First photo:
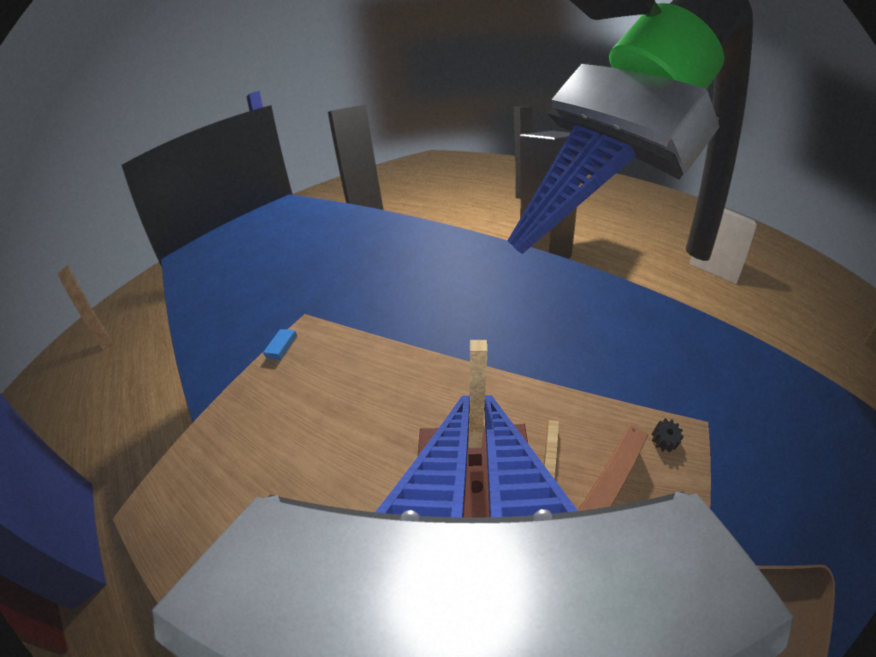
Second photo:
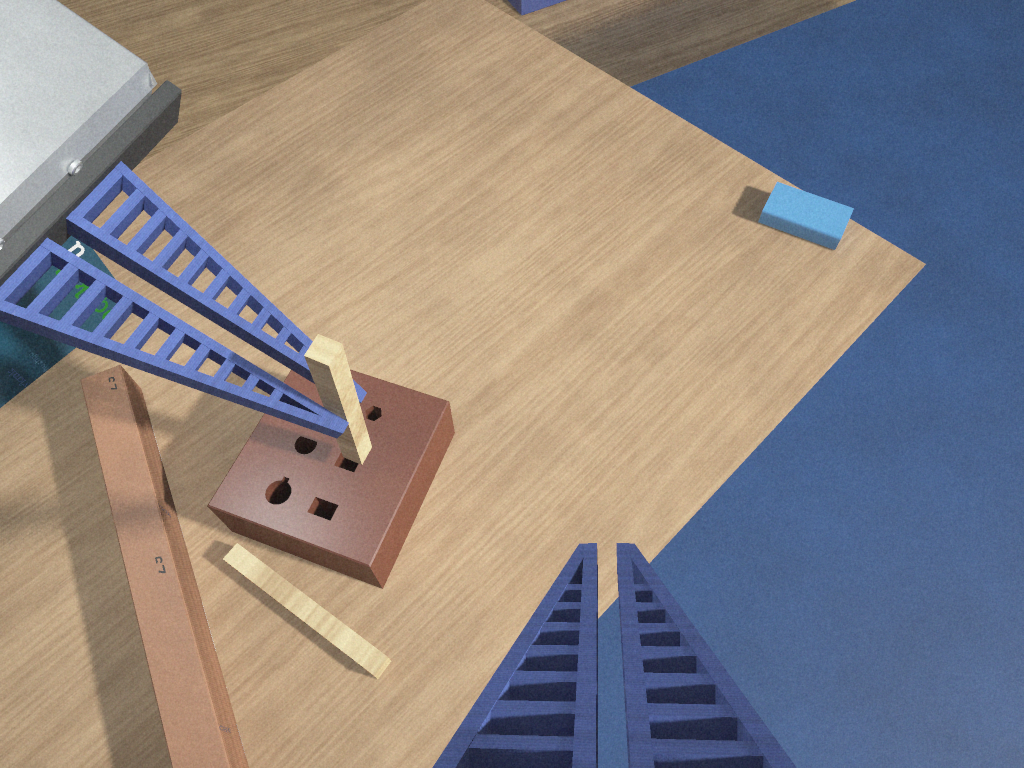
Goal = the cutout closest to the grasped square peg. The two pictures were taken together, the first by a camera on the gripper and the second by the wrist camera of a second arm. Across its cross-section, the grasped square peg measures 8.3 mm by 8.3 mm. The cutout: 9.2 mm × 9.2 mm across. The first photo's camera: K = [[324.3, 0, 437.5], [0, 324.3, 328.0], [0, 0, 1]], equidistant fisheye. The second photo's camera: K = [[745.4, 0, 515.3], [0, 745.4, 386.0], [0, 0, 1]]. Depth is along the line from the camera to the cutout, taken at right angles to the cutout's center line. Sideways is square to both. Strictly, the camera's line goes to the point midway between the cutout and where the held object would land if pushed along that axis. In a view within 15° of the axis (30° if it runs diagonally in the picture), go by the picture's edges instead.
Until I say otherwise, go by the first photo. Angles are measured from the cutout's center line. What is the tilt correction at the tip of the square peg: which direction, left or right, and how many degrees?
Right, 2°
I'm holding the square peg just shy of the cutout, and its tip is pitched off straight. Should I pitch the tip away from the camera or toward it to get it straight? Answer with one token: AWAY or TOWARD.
AWAY
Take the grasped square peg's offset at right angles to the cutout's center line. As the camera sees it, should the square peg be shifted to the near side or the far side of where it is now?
the near side
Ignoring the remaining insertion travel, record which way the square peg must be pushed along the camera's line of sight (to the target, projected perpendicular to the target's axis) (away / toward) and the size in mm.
Toward, 6.7 mm
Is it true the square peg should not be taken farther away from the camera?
Yes
